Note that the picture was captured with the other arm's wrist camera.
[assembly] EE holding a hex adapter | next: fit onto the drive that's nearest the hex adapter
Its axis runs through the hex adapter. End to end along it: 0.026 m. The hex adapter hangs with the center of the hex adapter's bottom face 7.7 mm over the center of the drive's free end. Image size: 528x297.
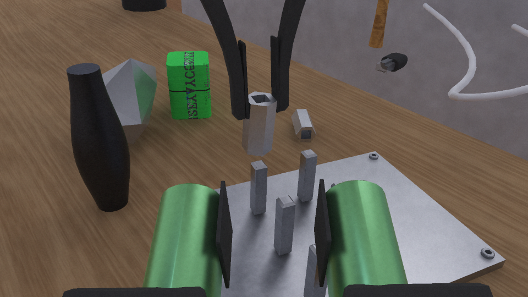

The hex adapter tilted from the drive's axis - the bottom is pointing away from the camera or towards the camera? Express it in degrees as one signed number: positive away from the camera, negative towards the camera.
1.9
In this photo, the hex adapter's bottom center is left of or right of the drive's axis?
left
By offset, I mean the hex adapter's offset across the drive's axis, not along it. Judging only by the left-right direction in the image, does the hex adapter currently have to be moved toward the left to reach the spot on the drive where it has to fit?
No
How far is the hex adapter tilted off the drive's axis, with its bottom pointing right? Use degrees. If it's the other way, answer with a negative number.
-3.1
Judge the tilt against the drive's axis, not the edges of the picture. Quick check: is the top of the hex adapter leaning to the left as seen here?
No.
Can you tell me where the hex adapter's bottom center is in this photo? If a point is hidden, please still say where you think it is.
[256, 148]
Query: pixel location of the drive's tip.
[259, 163]
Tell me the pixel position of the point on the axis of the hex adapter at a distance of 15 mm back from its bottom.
[259, 120]
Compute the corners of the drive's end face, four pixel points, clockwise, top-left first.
[251, 161], [262, 159], [266, 165], [256, 167]
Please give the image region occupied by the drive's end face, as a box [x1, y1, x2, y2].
[251, 159, 266, 167]
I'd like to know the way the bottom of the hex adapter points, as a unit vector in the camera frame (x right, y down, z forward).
[-0.08, 0.82, 0.56]
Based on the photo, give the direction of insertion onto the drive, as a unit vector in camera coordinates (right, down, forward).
[-0.03, 0.84, 0.54]
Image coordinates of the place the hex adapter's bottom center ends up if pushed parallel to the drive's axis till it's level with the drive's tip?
[256, 162]
